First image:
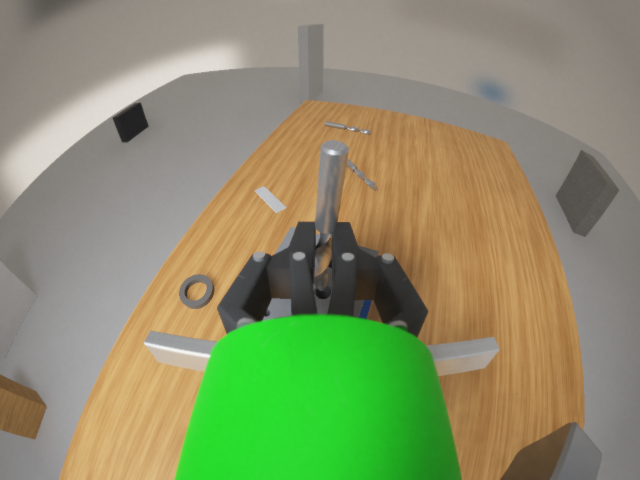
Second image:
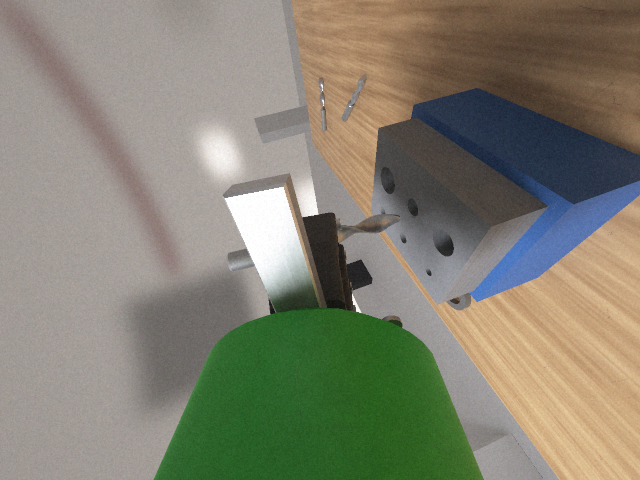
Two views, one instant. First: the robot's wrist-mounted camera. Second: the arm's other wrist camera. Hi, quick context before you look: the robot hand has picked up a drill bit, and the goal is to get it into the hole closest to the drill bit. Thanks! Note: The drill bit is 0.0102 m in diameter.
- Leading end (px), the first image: [318, 284]
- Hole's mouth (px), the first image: [323, 291]
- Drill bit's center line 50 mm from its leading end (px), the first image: [325, 229]
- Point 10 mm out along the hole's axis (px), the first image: [323, 283]
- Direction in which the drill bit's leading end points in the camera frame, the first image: [-0.07, 0.65, 0.76]
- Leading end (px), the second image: [396, 218]
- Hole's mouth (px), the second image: [411, 207]
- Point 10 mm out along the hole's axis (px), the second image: [395, 212]
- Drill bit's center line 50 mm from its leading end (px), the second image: [312, 241]
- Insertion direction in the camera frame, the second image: [0.94, -0.31, 0.13]
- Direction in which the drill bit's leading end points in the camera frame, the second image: [0.96, -0.25, 0.16]
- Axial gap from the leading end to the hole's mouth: 11 mm
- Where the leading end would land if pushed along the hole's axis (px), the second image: [413, 213]
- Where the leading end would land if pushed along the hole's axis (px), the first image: [318, 293]
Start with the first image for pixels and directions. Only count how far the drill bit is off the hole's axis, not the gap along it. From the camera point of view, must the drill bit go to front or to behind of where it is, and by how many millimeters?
To behind, 2 mm
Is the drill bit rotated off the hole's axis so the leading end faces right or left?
Left
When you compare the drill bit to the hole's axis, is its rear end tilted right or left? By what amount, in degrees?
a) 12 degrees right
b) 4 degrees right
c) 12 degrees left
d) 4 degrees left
b
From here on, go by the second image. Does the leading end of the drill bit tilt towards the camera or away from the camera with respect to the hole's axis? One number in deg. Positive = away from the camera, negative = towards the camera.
2
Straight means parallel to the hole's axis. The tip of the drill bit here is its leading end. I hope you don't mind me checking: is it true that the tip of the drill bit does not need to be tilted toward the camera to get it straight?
No
